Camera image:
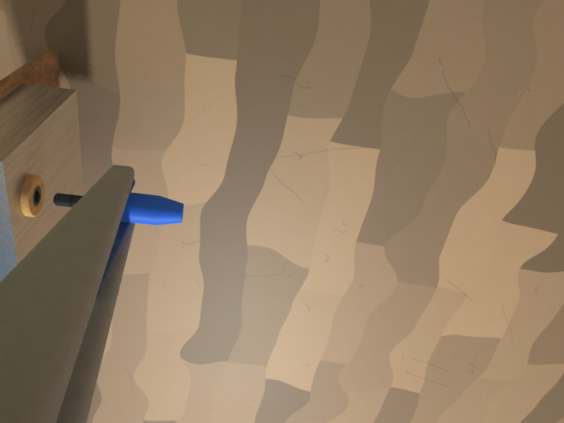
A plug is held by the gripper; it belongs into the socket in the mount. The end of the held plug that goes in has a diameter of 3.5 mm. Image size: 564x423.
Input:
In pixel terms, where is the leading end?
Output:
(54, 199)
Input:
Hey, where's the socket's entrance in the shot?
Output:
(36, 196)
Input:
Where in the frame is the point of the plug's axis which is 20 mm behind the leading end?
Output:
(128, 207)
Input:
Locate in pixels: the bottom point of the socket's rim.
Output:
(36, 203)
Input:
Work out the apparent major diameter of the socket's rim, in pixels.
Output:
14
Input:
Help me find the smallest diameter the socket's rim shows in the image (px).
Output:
5
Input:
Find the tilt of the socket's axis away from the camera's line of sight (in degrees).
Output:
69.4
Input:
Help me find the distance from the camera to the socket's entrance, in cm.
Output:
16.6 cm
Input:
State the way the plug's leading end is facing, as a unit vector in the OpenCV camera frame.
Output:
[-0.99, -0.11, -0.12]
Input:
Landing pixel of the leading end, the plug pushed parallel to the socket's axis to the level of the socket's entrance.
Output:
(34, 196)
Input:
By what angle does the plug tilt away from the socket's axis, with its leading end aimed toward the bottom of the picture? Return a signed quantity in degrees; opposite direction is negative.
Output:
-0.2
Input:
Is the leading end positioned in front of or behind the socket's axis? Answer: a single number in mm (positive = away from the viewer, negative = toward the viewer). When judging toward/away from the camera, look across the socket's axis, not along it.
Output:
-1.9
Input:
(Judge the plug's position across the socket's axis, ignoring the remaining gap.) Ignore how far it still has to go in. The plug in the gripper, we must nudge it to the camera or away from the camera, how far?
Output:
Away from the camera, 1.9 mm.
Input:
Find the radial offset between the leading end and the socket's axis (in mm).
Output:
1.9
